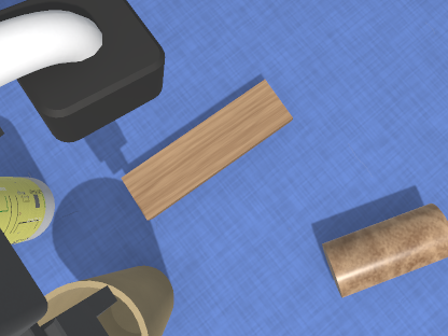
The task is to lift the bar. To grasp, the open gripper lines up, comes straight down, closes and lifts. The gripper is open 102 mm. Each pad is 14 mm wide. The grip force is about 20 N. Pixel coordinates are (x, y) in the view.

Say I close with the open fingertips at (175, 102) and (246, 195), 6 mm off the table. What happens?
It's held firmly, and lifts cleanly.
